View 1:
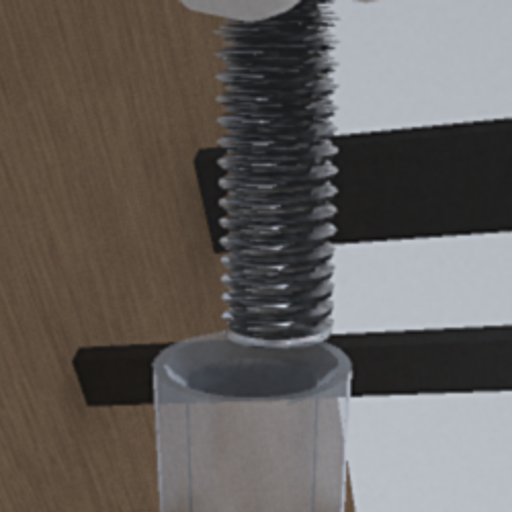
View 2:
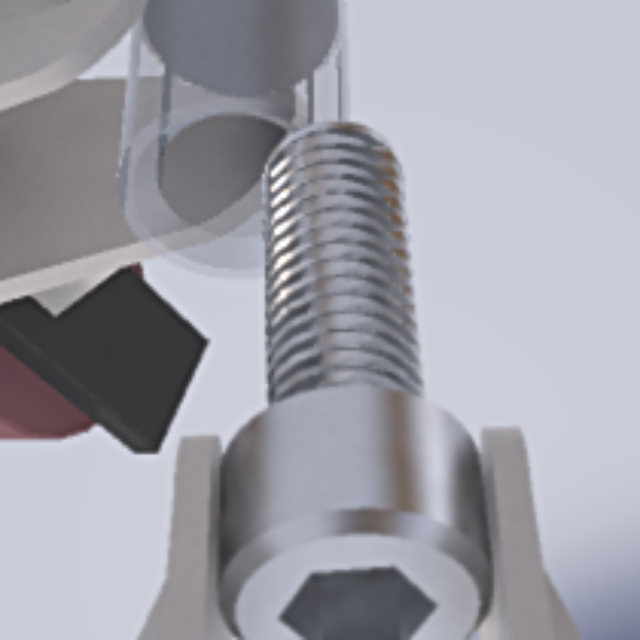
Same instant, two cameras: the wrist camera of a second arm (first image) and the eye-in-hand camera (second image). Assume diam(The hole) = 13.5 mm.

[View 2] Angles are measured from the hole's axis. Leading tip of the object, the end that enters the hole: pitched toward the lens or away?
Away
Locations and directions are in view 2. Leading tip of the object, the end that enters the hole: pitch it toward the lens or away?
Toward the lens
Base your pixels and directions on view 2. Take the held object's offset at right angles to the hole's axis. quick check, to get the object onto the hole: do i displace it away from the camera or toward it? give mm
away from the camera, 2.5 mm
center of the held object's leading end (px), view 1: [278, 332]
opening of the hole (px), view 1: [252, 363]
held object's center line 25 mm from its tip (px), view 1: [277, 75]
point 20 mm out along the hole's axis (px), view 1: [252, 154]
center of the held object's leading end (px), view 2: [332, 174]
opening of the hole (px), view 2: [235, 193]
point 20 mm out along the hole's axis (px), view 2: [230, 366]
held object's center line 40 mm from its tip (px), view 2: [354, 546]
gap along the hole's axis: 0.4 mm
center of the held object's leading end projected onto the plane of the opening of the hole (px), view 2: [332, 171]
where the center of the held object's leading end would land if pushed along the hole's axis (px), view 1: [278, 336]
